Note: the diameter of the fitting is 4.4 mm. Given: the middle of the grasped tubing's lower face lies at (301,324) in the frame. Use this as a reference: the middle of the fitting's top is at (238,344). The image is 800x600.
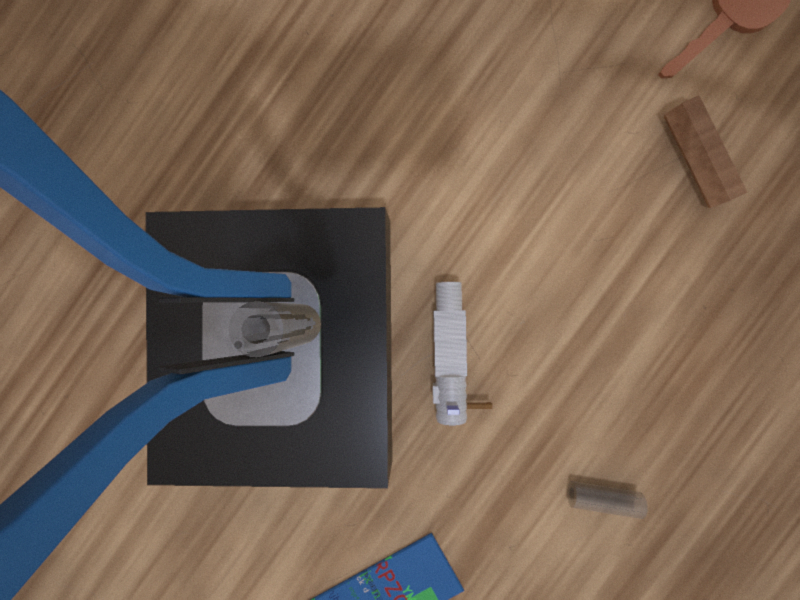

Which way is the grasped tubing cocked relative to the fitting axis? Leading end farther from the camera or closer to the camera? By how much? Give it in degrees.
0 degrees
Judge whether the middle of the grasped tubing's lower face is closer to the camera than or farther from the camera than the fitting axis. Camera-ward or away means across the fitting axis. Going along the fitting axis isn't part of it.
Closer
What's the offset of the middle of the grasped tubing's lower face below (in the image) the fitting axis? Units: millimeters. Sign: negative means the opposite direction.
-1.7
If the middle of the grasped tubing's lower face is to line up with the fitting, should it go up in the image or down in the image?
Down
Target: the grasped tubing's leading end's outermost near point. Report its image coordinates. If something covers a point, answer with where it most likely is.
(320,319)
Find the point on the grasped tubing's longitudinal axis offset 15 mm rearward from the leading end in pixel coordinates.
(278,326)
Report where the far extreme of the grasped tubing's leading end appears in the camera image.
(281,328)
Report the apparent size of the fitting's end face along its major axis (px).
13
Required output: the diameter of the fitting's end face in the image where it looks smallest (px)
12
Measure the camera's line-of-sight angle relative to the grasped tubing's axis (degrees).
16
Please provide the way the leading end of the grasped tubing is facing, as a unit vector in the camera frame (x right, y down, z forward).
[0.05, 0.03, 1.00]
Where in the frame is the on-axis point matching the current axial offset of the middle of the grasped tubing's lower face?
(209,351)
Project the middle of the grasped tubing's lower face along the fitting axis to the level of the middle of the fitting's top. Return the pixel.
(317,321)
